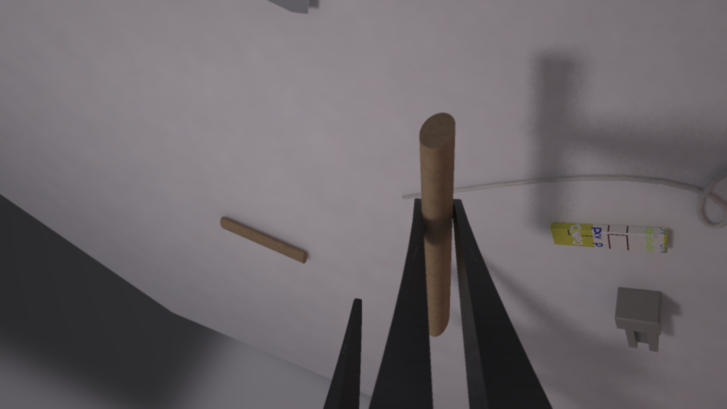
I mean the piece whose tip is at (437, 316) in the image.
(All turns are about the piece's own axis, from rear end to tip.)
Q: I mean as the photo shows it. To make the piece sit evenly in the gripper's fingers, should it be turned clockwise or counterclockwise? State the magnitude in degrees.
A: counterclockwise, 14 deg
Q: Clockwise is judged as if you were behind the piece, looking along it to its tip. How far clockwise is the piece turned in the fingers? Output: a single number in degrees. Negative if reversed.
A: 14
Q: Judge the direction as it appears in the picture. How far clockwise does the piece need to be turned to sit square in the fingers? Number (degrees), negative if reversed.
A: -14
